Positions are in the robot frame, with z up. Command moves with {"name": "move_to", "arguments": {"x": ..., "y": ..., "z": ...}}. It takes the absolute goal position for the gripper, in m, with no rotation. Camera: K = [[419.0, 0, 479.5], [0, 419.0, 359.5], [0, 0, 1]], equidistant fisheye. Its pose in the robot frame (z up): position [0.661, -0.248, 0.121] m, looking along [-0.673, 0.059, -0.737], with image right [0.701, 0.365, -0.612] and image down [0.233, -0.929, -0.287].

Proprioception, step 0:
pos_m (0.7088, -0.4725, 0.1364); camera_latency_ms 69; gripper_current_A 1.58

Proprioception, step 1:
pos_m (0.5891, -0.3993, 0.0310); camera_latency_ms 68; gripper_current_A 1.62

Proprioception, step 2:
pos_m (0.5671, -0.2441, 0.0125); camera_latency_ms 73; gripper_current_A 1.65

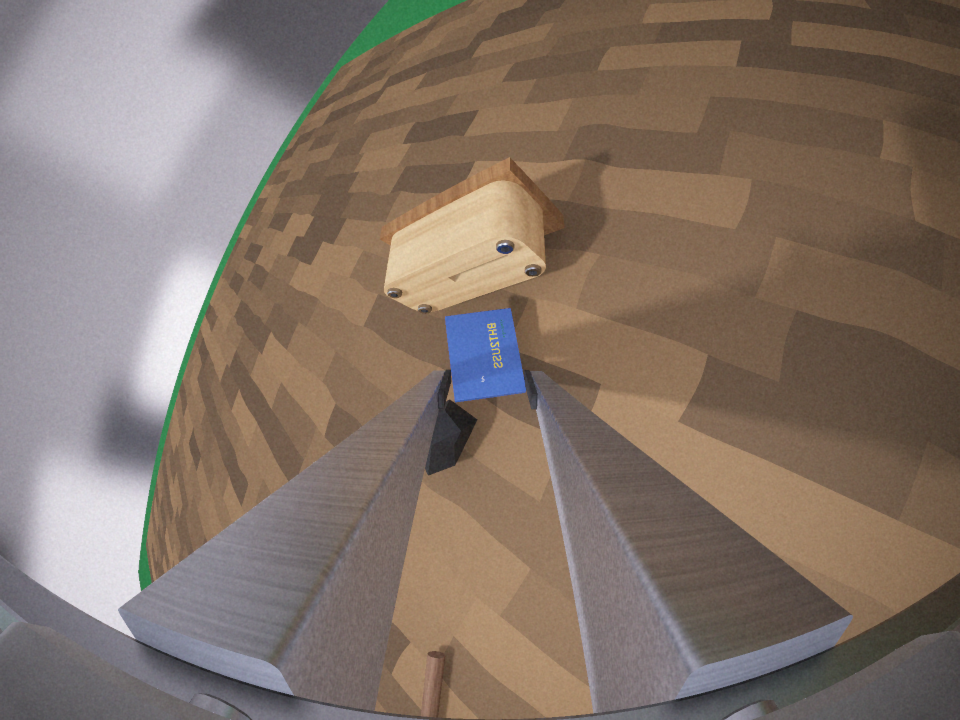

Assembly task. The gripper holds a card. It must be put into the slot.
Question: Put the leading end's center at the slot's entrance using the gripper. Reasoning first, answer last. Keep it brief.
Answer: Now at (0.5671, -0.2441, 0.0125)
Move by (0.0021, 0.0135, 0.0093)
x: 0.5671 + 0.0021 = 0.5692
y: -0.2441 + 0.0135 = -0.2306
z: 0.0125 + 0.0093 = 0.0218
Answer: {"name": "move_to", "arguments": {"x": 0.5692, "y": -0.2306, "z": 0.0218}}

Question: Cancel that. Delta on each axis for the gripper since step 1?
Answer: (-0.0220, 0.1552, -0.0185)

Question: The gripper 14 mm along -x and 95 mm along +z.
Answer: {"name": "move_to", "arguments": {"x": 0.5531, "y": -0.2441, "z": 0.1075}}
